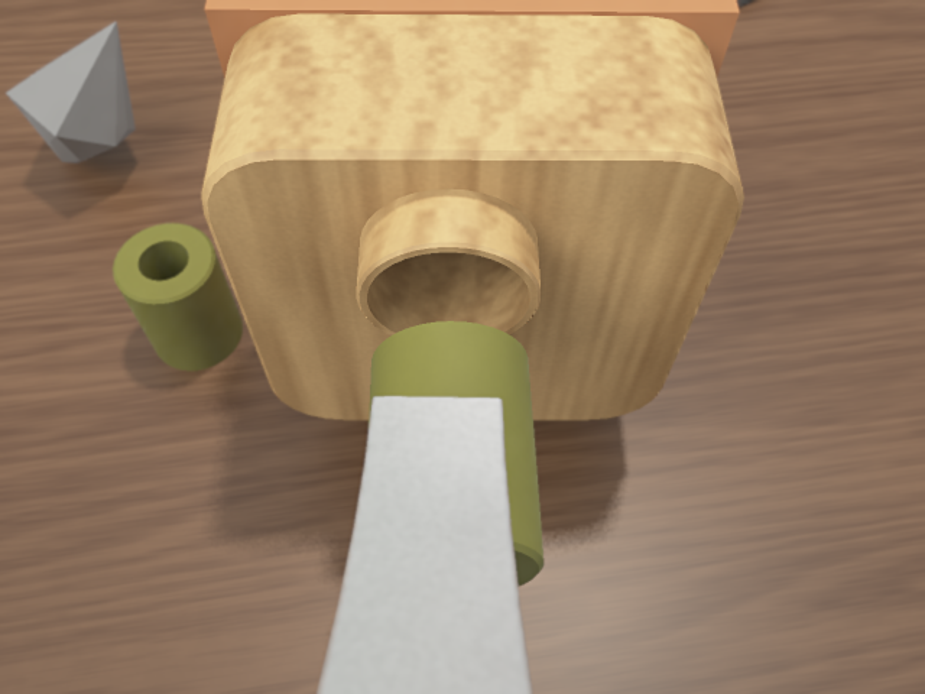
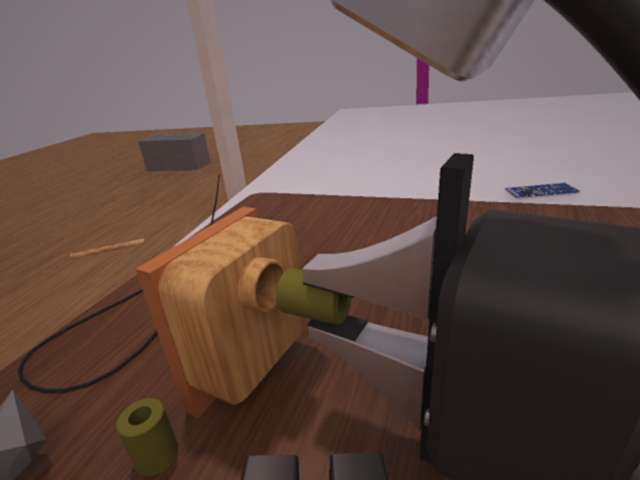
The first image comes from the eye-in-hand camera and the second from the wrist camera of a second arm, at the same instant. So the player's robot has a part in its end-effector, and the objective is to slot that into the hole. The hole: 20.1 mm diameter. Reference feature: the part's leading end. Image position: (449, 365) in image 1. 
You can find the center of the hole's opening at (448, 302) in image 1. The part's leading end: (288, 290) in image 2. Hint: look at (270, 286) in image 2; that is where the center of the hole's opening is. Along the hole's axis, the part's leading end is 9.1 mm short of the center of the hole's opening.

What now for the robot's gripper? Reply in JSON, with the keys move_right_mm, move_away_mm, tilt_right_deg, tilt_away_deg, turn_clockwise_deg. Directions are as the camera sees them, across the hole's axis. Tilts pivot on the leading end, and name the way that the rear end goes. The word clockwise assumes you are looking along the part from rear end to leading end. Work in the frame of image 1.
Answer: {"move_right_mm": -0.2, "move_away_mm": 0.1, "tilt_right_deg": -1, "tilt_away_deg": 2, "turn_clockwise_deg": 0}
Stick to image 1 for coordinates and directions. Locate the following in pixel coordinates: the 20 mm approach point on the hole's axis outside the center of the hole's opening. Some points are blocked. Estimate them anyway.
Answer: (448, 451)
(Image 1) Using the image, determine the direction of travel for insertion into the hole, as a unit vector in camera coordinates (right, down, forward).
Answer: [-0.01, -0.86, 0.52]
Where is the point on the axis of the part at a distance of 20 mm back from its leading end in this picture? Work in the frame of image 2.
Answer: (331, 299)
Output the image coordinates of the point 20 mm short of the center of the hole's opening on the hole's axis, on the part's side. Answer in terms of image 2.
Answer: (311, 296)
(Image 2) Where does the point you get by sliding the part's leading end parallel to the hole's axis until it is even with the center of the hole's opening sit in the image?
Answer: (270, 286)
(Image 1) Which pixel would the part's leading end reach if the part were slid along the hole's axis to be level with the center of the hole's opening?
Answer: (450, 301)
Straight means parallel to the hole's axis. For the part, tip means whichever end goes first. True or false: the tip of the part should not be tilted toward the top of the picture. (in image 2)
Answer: False
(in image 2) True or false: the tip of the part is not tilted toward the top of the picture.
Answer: True
